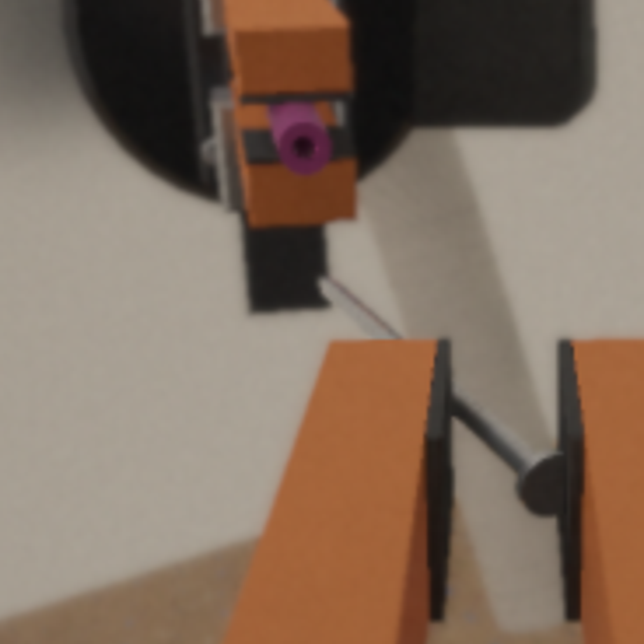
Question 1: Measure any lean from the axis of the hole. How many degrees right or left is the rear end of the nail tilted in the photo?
12° right.
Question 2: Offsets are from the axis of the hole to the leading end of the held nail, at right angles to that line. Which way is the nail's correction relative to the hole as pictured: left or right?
Right
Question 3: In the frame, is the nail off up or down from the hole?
down
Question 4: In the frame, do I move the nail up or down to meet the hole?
up
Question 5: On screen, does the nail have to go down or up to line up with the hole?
Up
